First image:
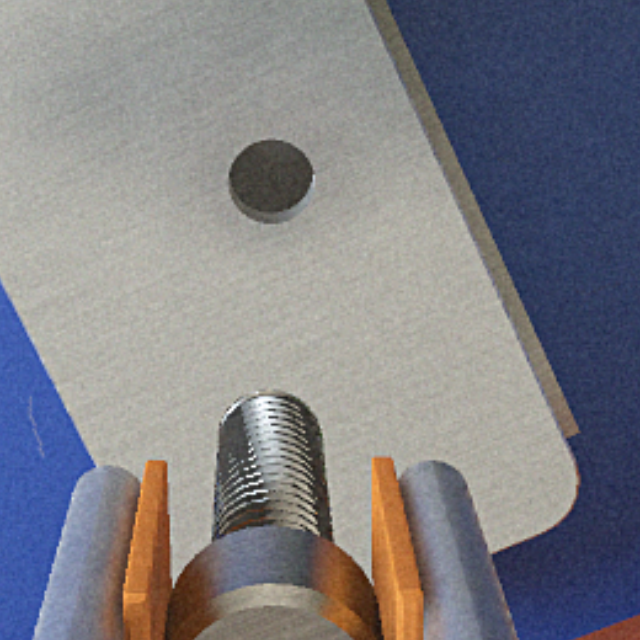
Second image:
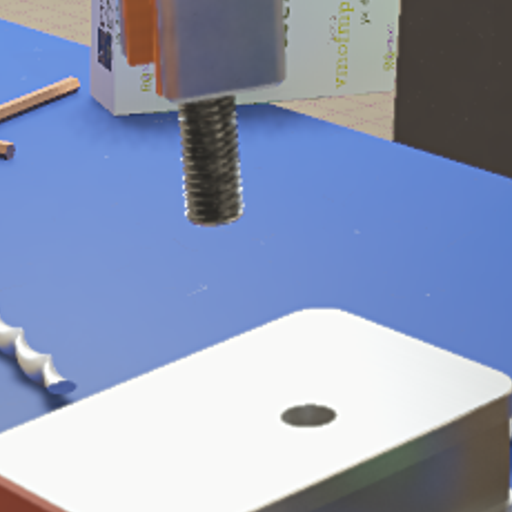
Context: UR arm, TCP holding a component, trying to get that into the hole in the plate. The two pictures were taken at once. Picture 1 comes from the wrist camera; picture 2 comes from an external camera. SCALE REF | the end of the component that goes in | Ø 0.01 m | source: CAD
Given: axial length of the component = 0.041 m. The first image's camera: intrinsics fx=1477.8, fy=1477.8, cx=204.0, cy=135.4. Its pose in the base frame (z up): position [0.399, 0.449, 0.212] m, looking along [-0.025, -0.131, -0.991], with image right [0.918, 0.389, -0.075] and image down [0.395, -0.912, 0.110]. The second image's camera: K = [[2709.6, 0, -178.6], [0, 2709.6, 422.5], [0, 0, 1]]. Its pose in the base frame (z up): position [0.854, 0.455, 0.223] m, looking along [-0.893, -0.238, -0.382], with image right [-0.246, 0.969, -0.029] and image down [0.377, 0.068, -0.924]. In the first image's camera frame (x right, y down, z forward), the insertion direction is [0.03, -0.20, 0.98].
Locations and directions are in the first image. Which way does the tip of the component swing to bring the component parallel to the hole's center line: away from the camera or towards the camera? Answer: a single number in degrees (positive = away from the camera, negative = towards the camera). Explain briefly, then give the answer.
If it were straight, the component would be seen about 23° from end-on
It's seen about 24° from end-on
Its tail end leans 24 - 23 = 1° away from the camera, so its tip points towards the camera
Answer: 1
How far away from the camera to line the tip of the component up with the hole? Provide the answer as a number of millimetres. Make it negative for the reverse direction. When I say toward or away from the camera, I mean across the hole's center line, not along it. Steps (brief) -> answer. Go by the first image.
The first image: tip at [270, 436], hole at [271, 182]
The second image: tip at [215, 216], hole at [308, 415]
Let g be the gap along the axis, d the offset away from the first image's camera, and s the offset to the right in the first image
s ≈ -1.1 mm
In the first image it looks 23.7 mm out along the axis: 0.23 g + 0.97 d + 0.01 s = 23.7
In the second image it looks 34.5 mm out along the axis: 0.9 g - 0.15 d - 0.42 s = 34.5
Solving: g = 40.3 mm, d = 14.9 mm
Answer: -14.9
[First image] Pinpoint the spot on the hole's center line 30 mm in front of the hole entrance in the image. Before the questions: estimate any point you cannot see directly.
[275, 252]
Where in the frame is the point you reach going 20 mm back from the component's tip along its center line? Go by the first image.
[271, 540]
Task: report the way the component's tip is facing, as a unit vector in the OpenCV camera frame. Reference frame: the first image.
[0.04, -0.22, 0.98]
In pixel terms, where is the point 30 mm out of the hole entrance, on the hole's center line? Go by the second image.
[302, 259]
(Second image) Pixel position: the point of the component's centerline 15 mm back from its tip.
[208, 133]
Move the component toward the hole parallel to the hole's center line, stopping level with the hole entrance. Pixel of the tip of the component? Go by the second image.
[226, 428]
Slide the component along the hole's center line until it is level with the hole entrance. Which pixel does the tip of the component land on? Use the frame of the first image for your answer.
[266, 302]
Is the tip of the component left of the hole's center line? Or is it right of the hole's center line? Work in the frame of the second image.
left
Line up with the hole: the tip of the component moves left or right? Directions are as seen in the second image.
right
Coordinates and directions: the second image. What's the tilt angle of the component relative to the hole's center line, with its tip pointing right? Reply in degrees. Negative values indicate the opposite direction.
1
